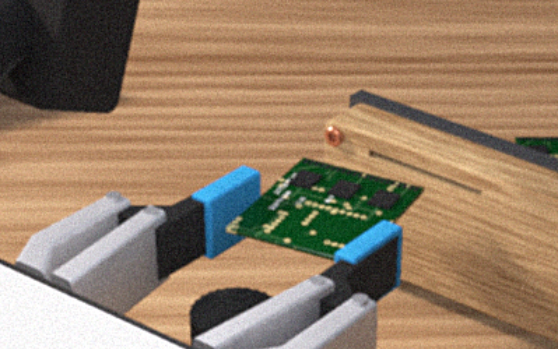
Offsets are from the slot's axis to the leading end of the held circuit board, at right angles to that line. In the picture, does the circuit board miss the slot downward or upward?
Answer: It misses upward in the picture.

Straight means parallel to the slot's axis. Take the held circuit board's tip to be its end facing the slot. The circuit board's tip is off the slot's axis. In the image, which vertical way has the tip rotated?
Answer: Up

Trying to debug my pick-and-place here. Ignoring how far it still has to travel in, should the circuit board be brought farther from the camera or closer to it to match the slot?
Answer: Closer

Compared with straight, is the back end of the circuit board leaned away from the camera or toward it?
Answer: Toward the camera

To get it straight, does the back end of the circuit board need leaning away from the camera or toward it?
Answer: Away from the camera
